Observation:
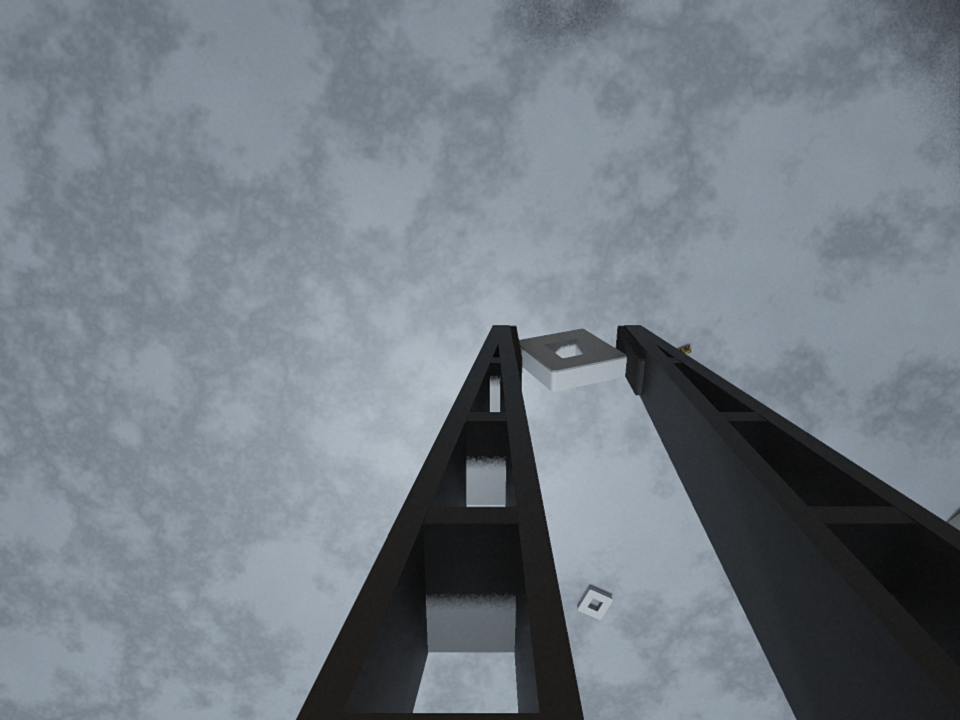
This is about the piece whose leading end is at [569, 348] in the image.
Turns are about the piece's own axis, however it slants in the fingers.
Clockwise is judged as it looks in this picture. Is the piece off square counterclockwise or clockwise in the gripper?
counterclockwise
